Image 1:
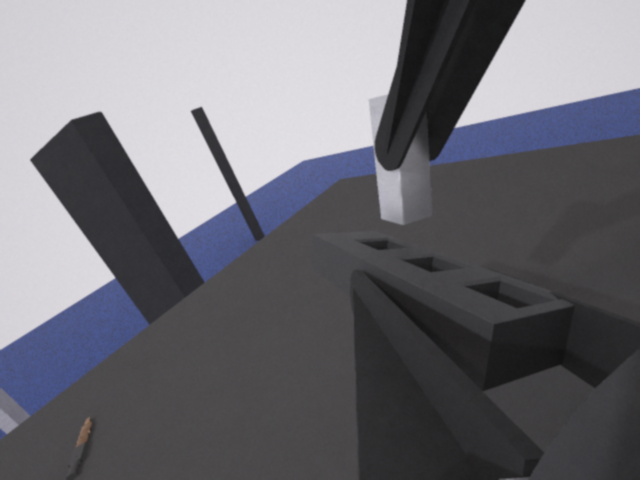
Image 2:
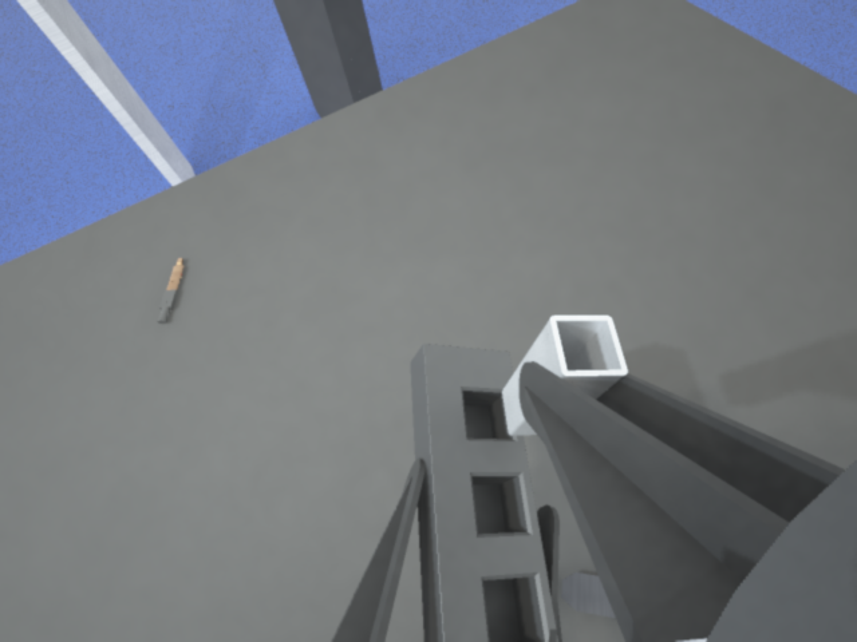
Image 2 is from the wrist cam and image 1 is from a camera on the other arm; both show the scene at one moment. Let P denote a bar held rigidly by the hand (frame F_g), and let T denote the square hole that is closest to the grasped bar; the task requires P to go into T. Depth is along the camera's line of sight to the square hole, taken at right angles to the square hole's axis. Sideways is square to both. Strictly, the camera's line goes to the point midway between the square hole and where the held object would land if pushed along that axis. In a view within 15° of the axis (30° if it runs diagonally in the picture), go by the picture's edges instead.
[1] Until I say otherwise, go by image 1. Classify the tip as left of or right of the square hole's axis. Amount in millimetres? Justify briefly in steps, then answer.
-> Tip at [406, 216], square hole at [383, 243]
Gap along the axis ≈ 14.7 mm
Pushed straight in, it lands at [403, 243]
Its miss has a component of 19.9 px right
Scale that way ≈ 1.88 px/mm
Offset = 19.9 / 1.88 = 10.6 mm
Final answer: Right, 10.6 mm
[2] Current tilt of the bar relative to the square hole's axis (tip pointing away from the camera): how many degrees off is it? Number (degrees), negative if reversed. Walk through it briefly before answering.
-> If it were straight, the bar would be seen about 82° from end-on
It's seen about 74° from end-on
Its tail end leans 82 - 74 = 8° towards the camera, so its tip points away from the camera
Final answer: 8
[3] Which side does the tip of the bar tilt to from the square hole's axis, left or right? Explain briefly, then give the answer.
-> Tip at [406, 216]
20 mm back along its center line: [403, 180]
If it were straight, that would be at [410, 179]
The difference has a component of 6.8 px left
At about 1.97 px/mm, that's 6.8 / 1.97 = 3.5 mm
Its tail end leans asin(3.5 / 20) = 10° that way, so its tip points right
Final answer: Right
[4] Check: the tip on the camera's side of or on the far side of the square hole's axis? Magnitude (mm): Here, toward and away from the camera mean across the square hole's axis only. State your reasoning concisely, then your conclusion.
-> Image 1: tip at [406, 216], square hole at [383, 243]
Image 2: tip at [528, 411], square hole at [488, 413]
Let g be the gap along the axis, d the offset away from image 1's camera, and s the offset to the right in image 1
s ≈ 10.6 mm
In image 1 it looks 15.2 mm out along the axis: 0.98 g + 0.21 d - 0.01 s = 15.2
In image 2 it looks 13.8 mm out along the axis: 0.54 g + 0.8 d + 0.25 s = 13.8
Solving: g = 14.8 mm, d = 4.0 mm
Final answer: Far side, 4.0 mm
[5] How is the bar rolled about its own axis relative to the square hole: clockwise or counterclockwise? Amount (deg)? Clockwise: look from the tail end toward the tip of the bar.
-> 0 degrees
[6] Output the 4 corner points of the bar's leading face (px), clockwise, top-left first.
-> [380, 218], [409, 209], [434, 215], [403, 225]
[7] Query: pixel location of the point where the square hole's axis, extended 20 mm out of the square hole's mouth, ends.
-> [386, 206]
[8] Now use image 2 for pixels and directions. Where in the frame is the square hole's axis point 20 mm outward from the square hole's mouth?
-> [510, 397]
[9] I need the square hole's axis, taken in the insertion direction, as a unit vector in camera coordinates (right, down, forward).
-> [-0.32, 0.49, 0.81]
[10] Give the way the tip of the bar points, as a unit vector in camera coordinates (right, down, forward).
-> [-0.10, 0.49, 0.86]
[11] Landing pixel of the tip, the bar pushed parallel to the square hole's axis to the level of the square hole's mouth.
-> [512, 422]
